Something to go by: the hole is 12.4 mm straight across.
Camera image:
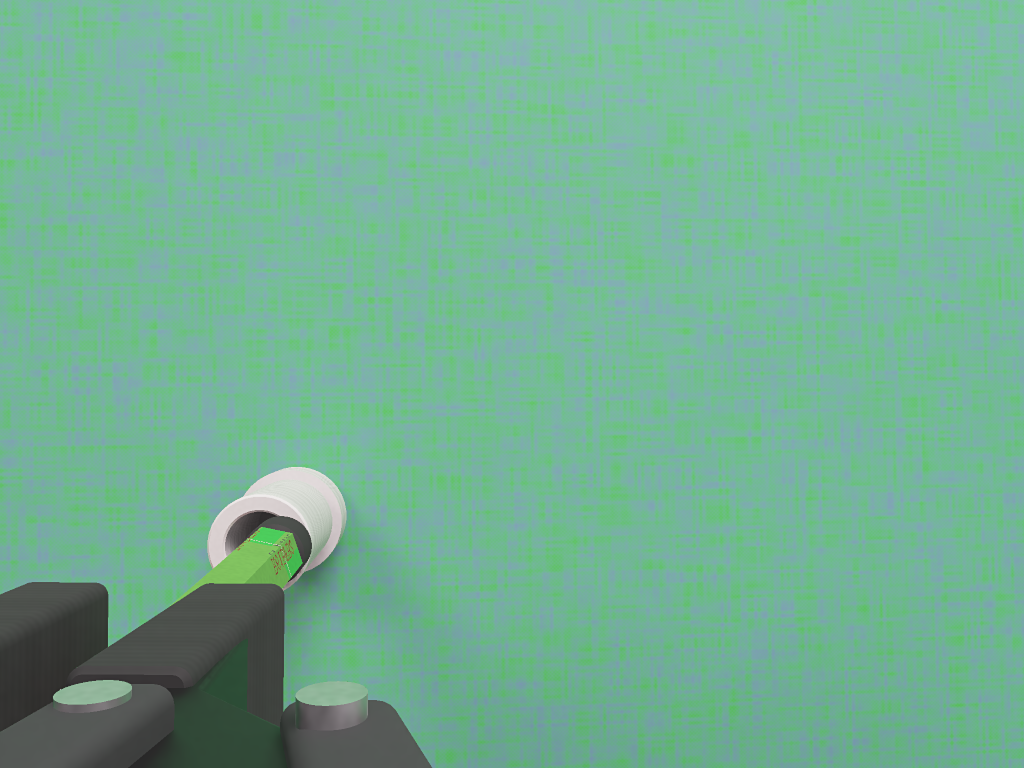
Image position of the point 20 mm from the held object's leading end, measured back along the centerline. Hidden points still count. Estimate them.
[254, 574]
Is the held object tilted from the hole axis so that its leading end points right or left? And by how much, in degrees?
right, 3°
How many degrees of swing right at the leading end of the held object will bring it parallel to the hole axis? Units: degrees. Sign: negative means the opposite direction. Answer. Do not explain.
-3
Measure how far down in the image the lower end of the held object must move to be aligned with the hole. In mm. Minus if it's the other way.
0.5
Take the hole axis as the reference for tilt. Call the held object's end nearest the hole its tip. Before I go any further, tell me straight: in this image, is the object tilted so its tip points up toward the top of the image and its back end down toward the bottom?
Yes
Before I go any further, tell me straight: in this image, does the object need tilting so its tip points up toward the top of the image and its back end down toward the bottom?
No
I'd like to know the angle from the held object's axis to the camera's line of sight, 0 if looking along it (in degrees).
18°
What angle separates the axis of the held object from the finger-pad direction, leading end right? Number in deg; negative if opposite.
-1
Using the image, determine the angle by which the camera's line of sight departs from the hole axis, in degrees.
14°
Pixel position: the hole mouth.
[259, 545]
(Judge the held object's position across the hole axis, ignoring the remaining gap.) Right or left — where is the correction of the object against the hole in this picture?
Left
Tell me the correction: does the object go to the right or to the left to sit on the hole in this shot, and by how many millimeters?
To the left, 4.5 millimeters
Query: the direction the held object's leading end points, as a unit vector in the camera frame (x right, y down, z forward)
[-0.04, -0.05, 1.00]
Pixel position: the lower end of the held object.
[283, 544]
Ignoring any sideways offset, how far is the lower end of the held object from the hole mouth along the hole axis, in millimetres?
Hard to tell from nearly end-on: roughly 0 to 6 mm. A side view would settle it.
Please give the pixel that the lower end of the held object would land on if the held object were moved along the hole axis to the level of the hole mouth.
[284, 543]
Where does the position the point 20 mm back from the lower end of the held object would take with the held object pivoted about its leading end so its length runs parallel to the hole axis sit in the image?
[260, 564]
